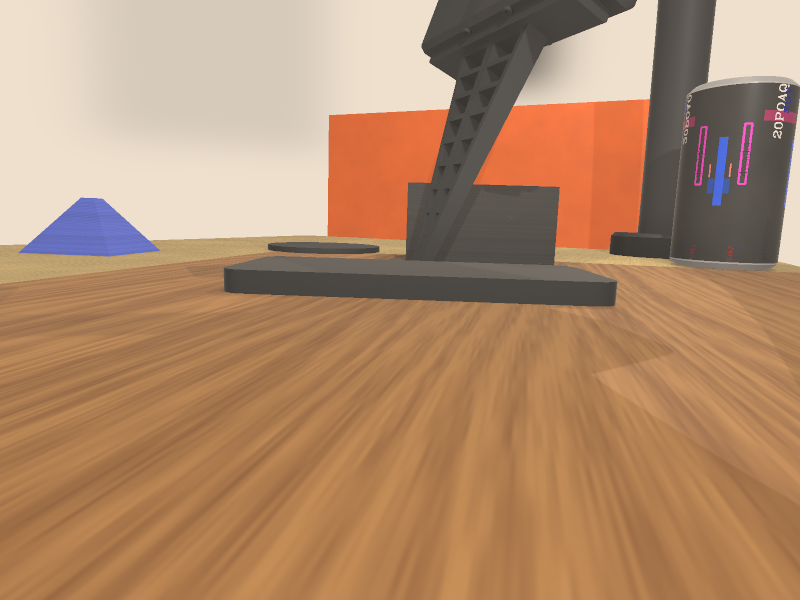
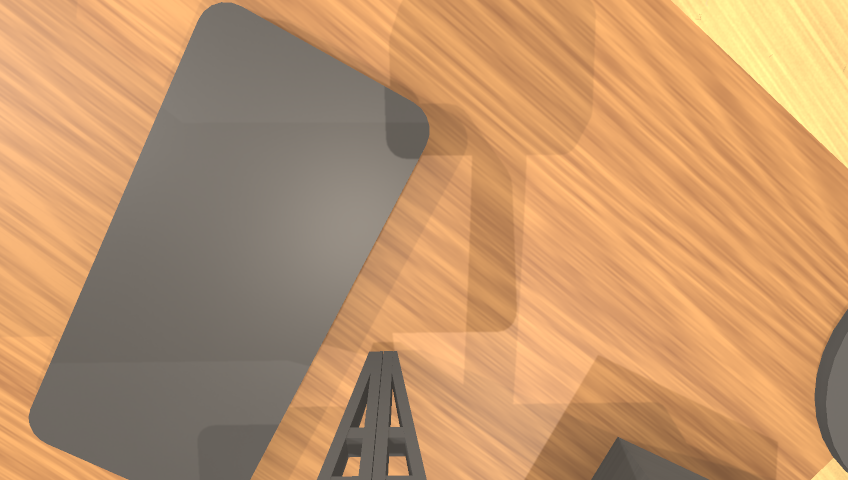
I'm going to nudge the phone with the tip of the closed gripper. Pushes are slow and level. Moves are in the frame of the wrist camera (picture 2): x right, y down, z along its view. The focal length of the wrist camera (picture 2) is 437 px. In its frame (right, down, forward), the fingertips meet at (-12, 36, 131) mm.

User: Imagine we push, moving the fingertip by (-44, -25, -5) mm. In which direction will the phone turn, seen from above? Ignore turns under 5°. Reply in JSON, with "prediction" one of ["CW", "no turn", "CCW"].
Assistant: {"prediction": "no turn"}
